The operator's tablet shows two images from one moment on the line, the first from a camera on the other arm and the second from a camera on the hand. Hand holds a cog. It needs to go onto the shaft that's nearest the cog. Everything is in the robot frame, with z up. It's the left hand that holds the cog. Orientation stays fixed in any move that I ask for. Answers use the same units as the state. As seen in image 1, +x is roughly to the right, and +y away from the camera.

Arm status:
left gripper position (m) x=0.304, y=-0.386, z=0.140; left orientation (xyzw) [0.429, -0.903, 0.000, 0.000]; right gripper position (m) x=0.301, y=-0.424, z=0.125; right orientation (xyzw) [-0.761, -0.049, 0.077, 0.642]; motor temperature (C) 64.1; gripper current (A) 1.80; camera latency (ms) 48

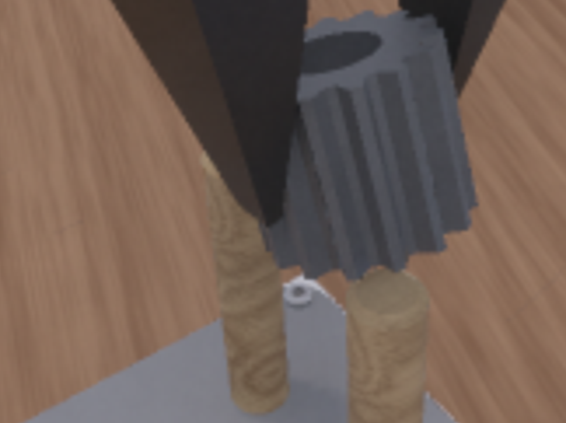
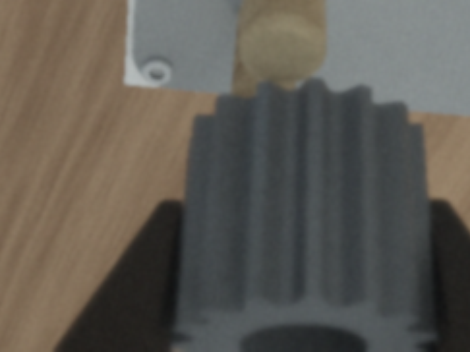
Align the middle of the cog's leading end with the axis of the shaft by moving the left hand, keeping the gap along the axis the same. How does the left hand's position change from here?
x=0.002, y=0.002, z=0.000

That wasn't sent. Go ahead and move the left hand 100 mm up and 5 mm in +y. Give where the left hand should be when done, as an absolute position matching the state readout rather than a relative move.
x=0.304, y=-0.381, z=0.240
